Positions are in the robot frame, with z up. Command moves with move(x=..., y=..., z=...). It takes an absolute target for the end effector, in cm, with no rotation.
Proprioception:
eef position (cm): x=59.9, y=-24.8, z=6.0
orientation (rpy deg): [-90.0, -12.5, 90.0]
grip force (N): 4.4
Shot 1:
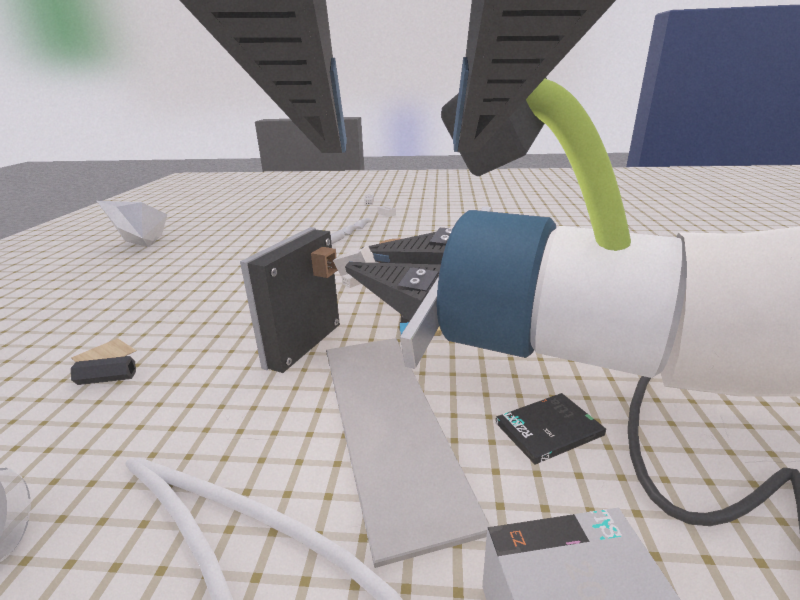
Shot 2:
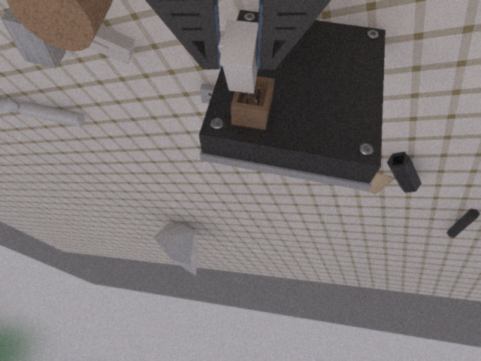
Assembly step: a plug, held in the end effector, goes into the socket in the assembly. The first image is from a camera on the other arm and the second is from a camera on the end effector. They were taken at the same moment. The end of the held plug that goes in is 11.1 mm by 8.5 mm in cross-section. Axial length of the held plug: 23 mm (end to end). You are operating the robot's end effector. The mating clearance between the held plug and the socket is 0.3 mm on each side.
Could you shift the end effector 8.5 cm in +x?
move(x=68.4, y=-24.8, z=6.0)

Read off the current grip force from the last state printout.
4.4 N
